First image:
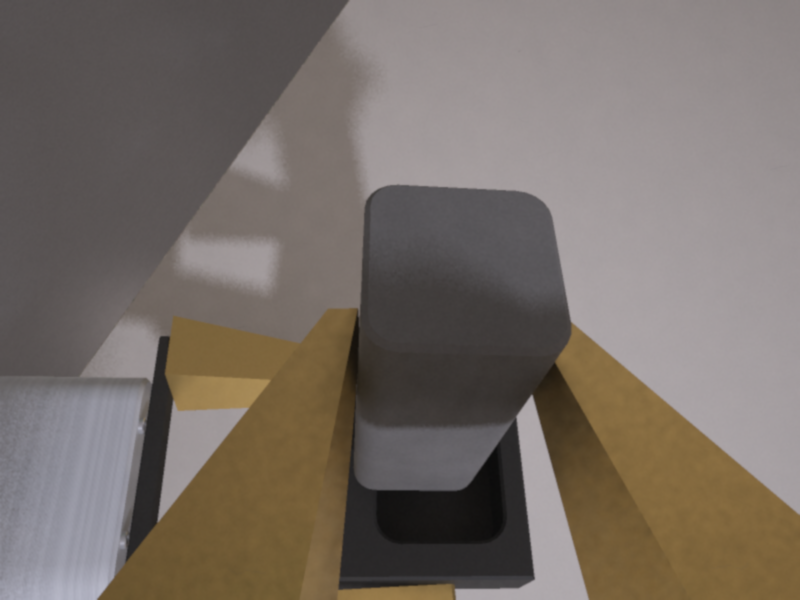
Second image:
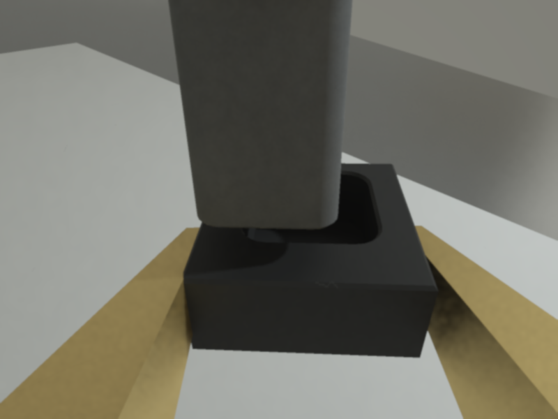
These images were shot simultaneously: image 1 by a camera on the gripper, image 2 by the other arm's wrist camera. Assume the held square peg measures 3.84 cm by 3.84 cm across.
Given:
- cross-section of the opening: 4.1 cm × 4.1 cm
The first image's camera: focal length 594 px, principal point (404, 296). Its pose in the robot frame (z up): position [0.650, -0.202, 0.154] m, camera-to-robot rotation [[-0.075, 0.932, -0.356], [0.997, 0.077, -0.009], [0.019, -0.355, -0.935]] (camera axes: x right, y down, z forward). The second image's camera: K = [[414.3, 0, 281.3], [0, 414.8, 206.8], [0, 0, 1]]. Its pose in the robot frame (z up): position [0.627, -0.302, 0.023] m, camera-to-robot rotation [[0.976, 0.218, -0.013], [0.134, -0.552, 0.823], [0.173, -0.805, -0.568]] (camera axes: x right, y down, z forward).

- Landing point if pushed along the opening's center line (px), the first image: (412, 439)
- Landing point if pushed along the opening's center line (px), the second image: (271, 216)

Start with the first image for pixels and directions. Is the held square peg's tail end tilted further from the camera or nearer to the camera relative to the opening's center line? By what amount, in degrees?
Further, 0.7°
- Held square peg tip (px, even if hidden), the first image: (413, 431)
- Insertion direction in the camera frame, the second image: [0.01, 0.83, 0.56]

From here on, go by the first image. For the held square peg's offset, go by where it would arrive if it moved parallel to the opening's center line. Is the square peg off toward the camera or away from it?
away

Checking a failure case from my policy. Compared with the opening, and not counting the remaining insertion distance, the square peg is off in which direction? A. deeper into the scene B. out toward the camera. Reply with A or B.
A
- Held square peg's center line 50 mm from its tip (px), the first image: (432, 368)
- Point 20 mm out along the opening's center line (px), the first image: (444, 456)
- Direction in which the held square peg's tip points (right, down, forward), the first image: [-0.09, 0.52, 0.85]

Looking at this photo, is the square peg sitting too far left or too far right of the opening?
It's sitting too far left.

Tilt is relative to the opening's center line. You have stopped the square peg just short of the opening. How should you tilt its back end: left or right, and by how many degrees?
Left, 2.9°

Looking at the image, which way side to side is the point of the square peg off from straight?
Left

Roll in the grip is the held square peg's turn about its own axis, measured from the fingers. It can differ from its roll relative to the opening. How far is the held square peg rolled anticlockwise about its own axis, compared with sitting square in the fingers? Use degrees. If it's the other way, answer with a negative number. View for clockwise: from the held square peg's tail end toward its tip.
0.0
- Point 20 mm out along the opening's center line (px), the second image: (311, 145)
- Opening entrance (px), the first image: (438, 474)
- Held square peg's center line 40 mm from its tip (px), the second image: (266, 55)
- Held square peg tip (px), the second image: (270, 195)
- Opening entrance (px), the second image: (310, 201)
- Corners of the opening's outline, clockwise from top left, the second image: (254, 170), (366, 172), (382, 242), (238, 239)

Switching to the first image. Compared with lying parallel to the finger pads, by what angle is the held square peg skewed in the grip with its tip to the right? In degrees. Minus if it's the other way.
-5.1
